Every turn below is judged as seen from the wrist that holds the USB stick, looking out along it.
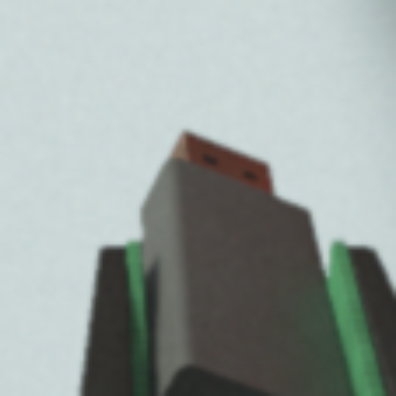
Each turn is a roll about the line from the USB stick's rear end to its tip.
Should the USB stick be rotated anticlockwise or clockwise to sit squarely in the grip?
anticlockwise

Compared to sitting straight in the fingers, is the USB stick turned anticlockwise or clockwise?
clockwise
